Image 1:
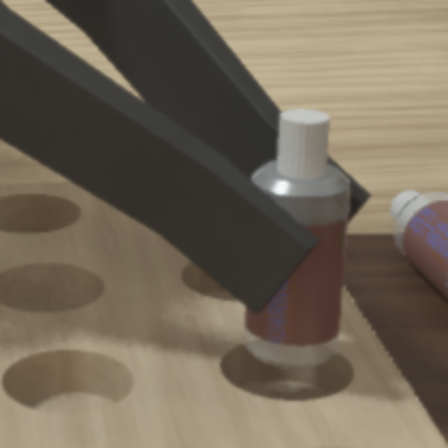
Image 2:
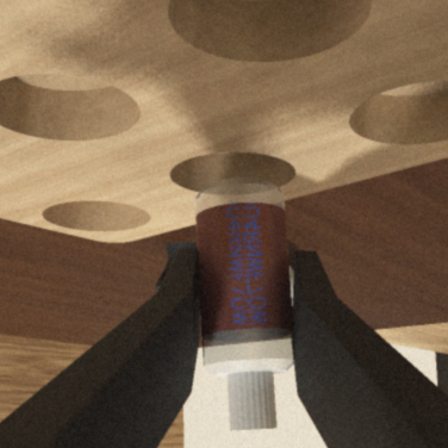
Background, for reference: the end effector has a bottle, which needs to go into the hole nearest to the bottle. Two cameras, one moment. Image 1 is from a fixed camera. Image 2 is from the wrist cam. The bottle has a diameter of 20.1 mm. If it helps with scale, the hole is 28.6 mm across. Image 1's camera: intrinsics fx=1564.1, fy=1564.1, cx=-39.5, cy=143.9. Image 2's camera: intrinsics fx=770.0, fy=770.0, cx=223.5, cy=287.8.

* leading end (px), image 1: [289, 352]
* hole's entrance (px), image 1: [286, 368]
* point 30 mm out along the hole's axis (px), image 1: [291, 241]
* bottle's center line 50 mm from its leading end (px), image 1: [304, 132]
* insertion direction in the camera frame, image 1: [0.04, 0.94, 0.34]
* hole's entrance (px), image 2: [232, 175]
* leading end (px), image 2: [238, 189]
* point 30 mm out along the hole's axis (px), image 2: [235, 305]
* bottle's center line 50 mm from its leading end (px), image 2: [252, 413]
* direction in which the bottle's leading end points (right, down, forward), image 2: [-0.06, -0.98, 0.19]
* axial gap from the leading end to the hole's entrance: 0.34 cm
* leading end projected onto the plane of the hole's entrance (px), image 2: [238, 175]
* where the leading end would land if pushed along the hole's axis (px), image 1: [289, 366]
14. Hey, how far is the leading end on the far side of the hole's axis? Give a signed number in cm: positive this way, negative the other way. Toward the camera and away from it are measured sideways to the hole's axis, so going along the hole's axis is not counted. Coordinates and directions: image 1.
0.12
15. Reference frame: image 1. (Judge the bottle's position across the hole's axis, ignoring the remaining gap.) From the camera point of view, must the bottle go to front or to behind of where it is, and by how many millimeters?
To front, 1.2 mm
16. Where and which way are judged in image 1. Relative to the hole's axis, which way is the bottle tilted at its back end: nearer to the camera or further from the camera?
further
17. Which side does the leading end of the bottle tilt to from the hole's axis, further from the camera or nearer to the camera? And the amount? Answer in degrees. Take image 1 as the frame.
nearer, 2.0 degrees
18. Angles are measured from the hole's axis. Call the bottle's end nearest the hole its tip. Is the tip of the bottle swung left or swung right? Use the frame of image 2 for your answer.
It's swung left.
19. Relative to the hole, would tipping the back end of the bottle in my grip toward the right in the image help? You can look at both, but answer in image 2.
No
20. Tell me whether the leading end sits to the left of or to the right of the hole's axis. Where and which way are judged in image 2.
right
